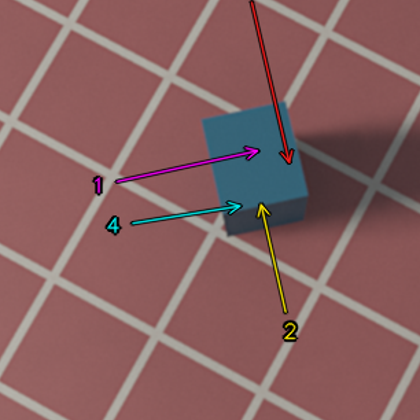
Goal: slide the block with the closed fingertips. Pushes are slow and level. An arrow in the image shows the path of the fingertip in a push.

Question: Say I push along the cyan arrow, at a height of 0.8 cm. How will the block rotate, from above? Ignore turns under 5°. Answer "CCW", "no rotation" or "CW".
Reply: CCW
